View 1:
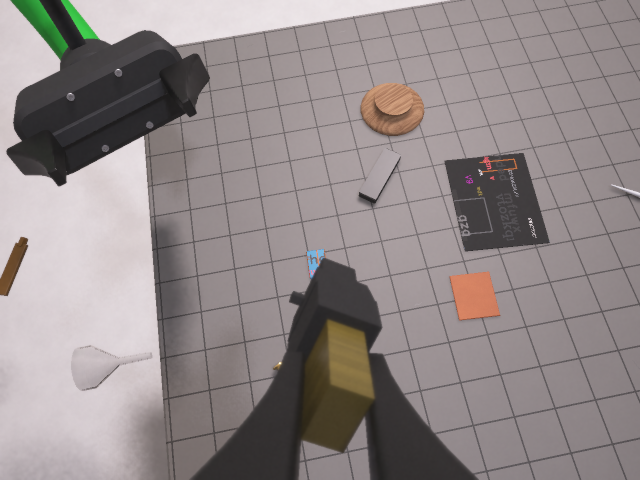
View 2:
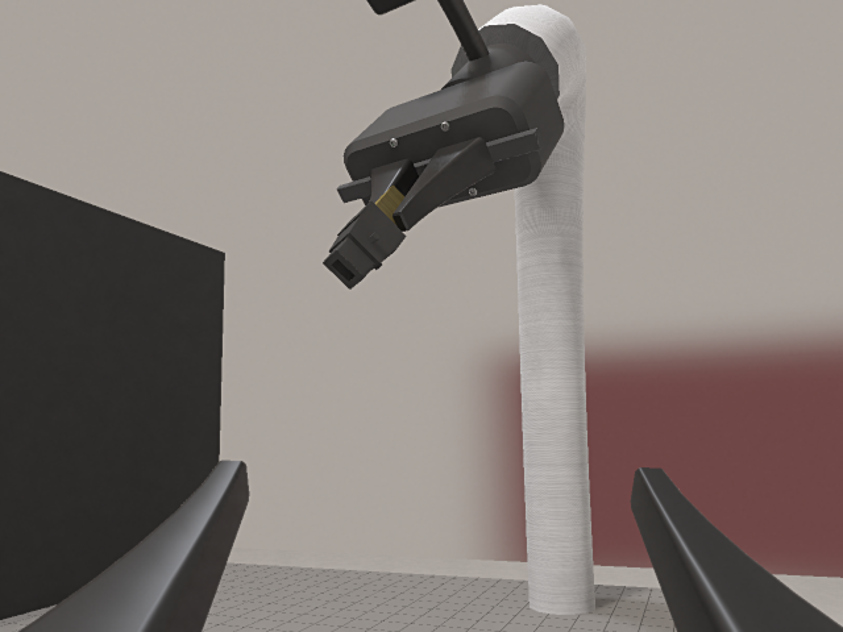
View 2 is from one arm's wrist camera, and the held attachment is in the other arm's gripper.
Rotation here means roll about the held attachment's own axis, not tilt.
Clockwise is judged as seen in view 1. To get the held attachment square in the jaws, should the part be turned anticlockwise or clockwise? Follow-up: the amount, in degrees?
Anticlockwise, 22°

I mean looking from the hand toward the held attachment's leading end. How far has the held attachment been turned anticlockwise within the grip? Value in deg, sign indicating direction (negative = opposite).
-22

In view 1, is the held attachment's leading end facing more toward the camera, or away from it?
Away

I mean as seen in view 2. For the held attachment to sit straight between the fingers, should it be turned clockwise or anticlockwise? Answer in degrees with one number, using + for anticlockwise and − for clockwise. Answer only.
-22
